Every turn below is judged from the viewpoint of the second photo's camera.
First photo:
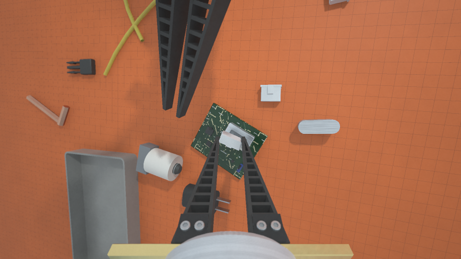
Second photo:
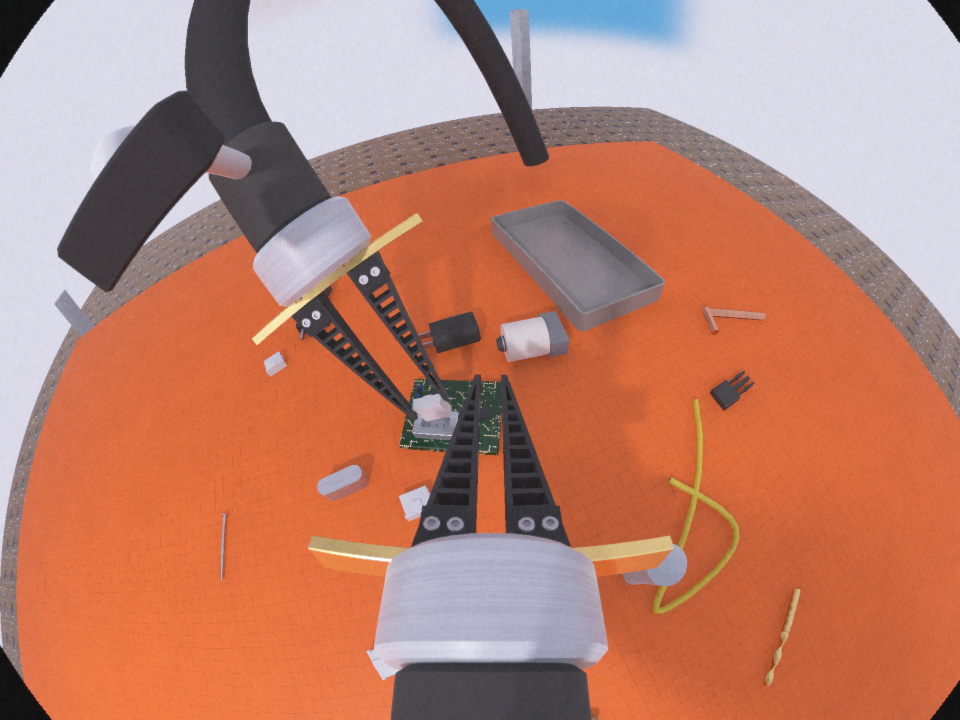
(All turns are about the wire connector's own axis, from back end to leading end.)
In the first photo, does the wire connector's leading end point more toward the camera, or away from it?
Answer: away
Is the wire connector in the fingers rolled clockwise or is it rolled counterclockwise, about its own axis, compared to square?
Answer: clockwise
